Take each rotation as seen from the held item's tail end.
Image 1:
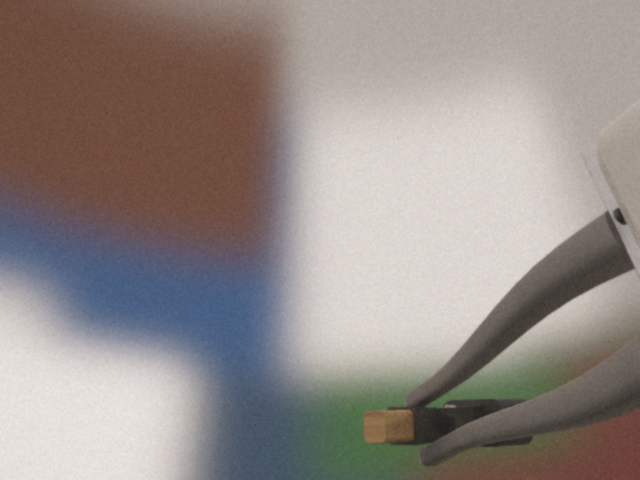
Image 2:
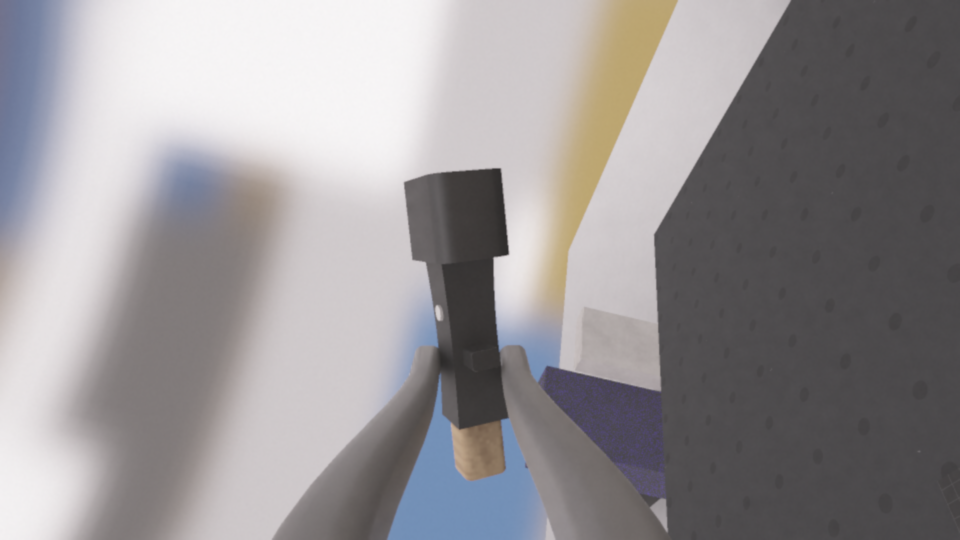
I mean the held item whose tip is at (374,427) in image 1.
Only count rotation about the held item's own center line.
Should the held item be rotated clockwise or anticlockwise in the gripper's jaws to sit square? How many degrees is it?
20 deg clockwise
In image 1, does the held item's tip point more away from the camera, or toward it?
toward
